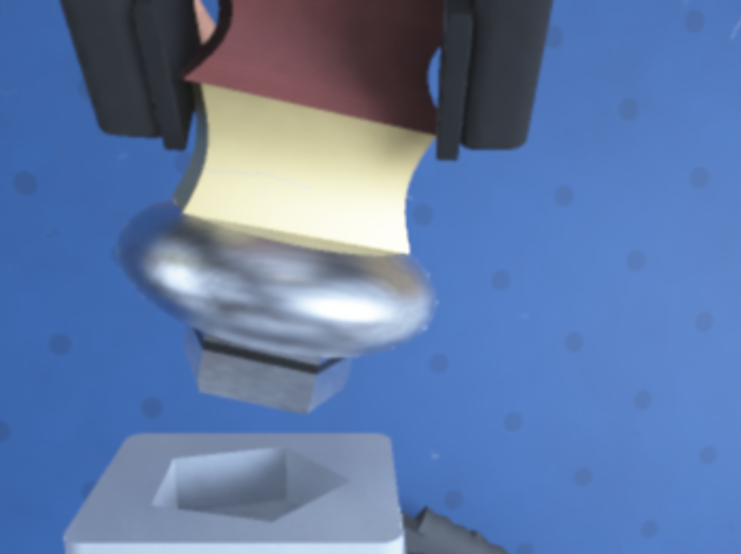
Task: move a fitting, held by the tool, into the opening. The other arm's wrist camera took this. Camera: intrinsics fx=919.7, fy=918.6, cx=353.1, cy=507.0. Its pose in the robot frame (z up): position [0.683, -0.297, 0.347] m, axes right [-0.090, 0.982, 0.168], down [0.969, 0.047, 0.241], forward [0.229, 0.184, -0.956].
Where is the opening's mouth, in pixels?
(247, 480)
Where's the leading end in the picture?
(261, 381)
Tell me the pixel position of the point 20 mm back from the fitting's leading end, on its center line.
(292, 210)
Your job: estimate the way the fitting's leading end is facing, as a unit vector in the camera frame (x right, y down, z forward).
[-0.22, 0.88, 0.42]
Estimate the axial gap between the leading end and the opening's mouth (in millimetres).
11
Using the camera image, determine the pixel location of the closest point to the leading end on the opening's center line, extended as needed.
(243, 391)
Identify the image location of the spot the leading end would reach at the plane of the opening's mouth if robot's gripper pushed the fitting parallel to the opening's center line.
(264, 467)
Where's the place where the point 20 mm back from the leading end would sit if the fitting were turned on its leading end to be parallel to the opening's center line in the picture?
(254, 205)
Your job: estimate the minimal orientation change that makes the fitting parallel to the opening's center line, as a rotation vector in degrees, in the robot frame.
[2, -3, 12]
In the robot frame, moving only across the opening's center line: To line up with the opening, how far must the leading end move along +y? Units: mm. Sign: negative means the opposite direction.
-2
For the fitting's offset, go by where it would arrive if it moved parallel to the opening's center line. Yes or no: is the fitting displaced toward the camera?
No
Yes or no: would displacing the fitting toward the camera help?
Yes
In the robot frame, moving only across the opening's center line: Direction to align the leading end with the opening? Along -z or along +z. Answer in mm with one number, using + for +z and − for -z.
4
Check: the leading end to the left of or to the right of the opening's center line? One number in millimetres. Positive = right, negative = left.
2
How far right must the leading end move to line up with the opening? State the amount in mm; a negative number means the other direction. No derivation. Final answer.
-2
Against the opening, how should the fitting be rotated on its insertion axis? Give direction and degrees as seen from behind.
Clockwise 16.4°
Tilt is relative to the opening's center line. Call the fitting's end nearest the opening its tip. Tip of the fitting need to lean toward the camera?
Yes
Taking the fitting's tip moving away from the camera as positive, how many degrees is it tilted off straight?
2.8°
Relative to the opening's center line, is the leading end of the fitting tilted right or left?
left
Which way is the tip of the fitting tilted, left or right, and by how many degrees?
Left, 12.0 degrees
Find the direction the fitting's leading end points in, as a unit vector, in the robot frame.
[0.97, -0.09, -0.22]
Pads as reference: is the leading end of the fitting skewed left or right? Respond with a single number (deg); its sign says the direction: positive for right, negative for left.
-10.7
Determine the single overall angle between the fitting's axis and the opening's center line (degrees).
12.4
